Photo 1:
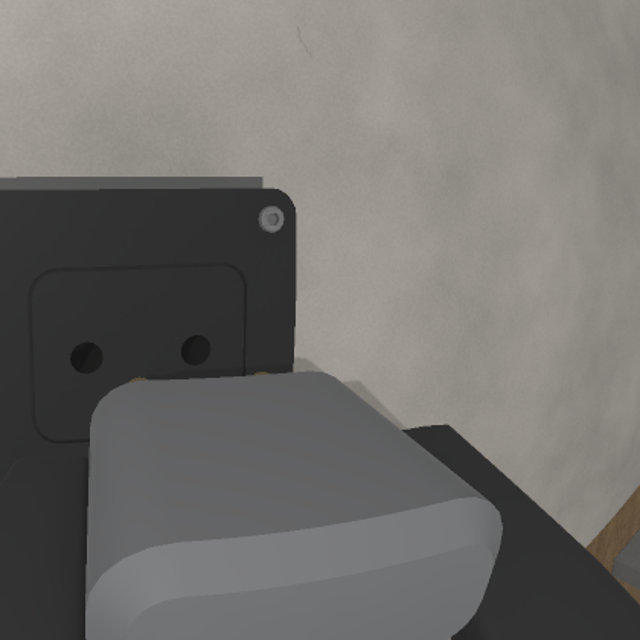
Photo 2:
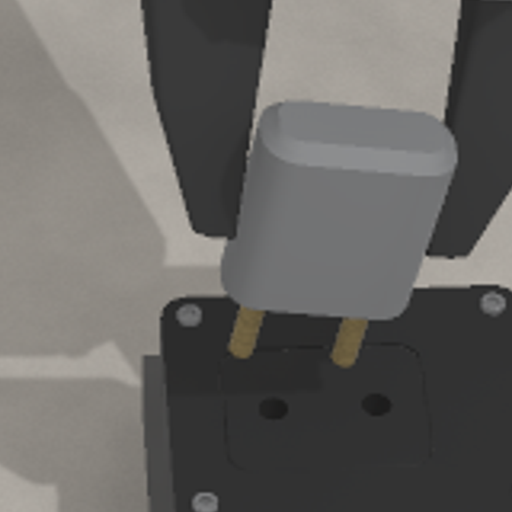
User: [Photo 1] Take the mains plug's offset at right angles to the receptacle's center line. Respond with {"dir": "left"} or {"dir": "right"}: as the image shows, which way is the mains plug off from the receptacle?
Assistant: {"dir": "right"}

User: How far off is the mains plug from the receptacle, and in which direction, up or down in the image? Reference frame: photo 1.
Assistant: 3.0 mm down

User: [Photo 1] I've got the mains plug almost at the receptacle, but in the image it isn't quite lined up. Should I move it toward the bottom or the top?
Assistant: top

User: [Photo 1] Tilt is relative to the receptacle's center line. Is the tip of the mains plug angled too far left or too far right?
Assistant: Too far right

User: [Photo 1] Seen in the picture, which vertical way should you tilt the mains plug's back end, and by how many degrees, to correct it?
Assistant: Up, 2°

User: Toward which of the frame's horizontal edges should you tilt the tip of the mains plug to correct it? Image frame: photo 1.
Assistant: Toward the bottom edge

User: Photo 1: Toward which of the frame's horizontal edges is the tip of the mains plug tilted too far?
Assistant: Toward the top edge
